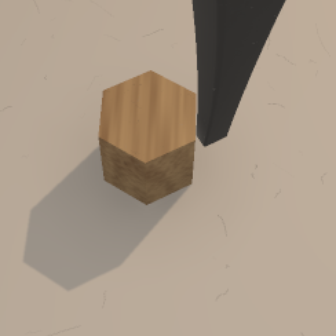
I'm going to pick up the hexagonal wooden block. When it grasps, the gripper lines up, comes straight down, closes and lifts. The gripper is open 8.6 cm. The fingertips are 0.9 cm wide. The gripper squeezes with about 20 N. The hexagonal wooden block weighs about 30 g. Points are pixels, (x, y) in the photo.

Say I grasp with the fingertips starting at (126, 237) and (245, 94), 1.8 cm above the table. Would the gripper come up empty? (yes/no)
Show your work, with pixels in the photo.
Way in: clear.
The fingers overlap it by 2.0 cm from their tips.
They only catch its edge, so the first finger pushes it aside.
Answer: yes
